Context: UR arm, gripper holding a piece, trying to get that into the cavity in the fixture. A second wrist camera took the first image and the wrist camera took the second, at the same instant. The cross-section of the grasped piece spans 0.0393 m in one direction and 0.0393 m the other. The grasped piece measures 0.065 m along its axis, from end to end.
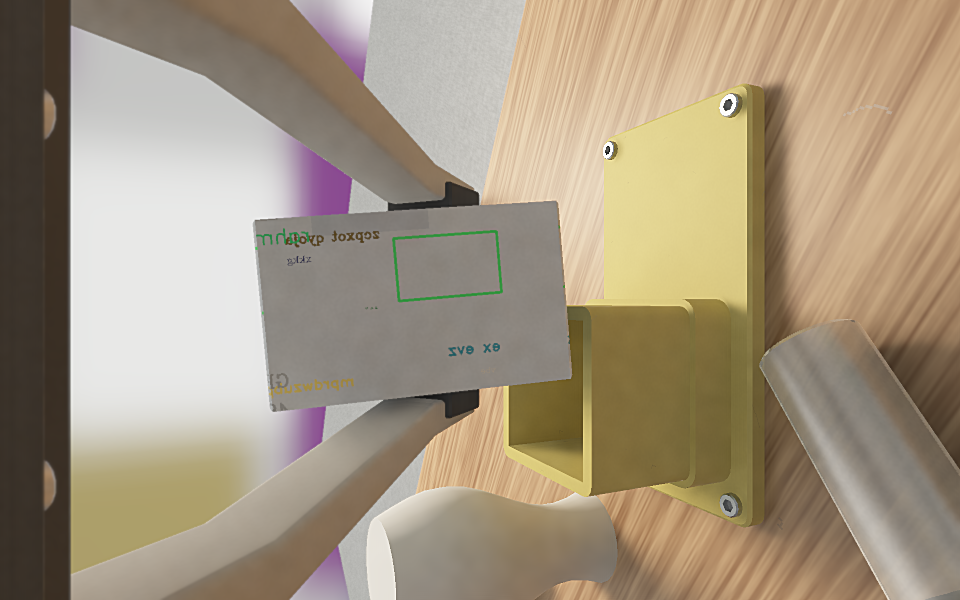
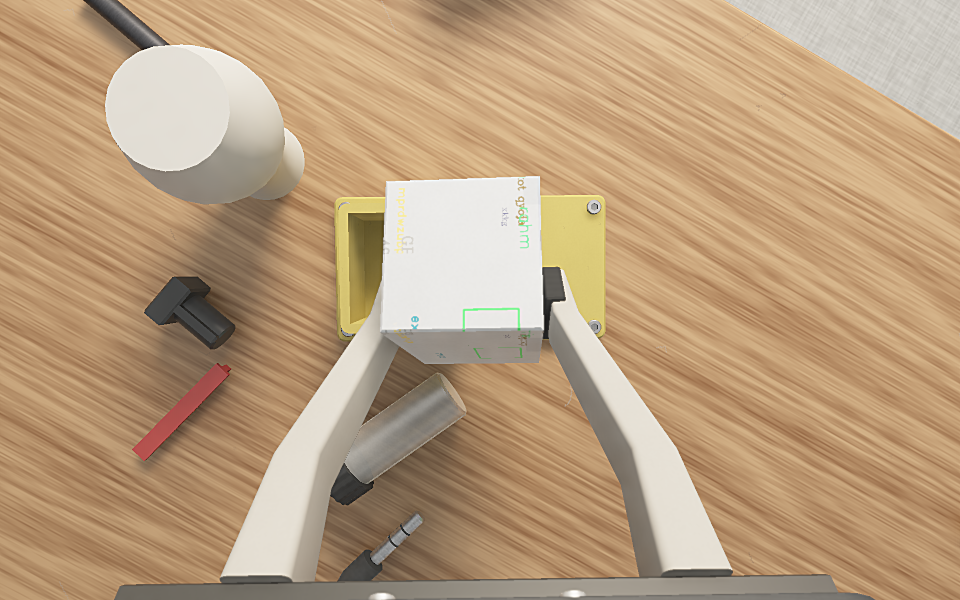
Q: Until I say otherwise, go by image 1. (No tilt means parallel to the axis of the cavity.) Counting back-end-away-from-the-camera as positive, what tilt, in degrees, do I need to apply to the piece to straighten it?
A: -16 degrees

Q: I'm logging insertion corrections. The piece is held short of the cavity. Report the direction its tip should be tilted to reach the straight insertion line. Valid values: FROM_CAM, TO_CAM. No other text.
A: FROM_CAM

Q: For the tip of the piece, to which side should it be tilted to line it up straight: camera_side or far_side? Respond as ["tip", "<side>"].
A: ["tip", "far_side"]

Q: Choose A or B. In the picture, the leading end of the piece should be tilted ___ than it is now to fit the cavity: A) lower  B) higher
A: A

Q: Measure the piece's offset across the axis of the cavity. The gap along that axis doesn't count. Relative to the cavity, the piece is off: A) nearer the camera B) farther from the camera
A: A

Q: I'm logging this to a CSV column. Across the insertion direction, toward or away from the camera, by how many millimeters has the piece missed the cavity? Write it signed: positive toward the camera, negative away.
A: 16.6

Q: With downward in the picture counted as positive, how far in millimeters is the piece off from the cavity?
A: -26.6 mm
